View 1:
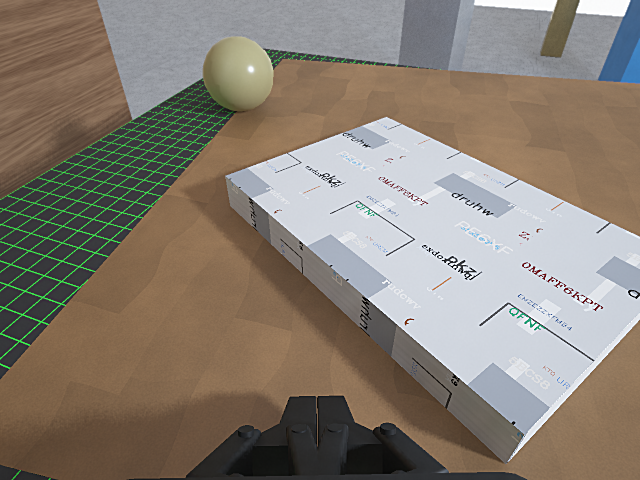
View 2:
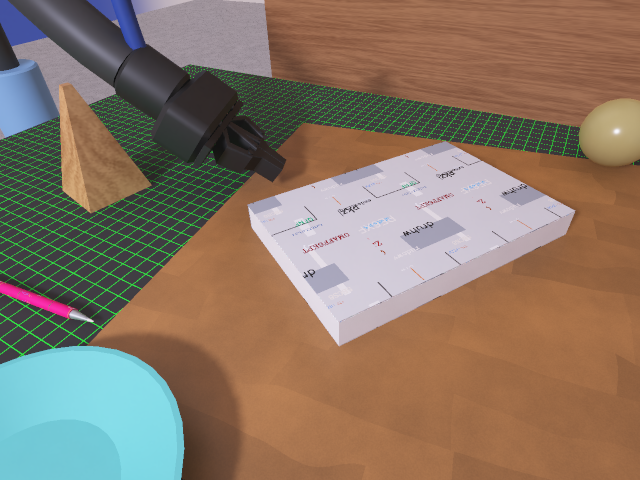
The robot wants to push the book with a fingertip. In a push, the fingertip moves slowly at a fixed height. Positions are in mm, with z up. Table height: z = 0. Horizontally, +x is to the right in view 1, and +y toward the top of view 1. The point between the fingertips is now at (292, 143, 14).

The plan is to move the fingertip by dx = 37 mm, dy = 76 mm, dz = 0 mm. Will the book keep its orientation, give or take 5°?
Yes

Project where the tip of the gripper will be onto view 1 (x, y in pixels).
(393, 271)
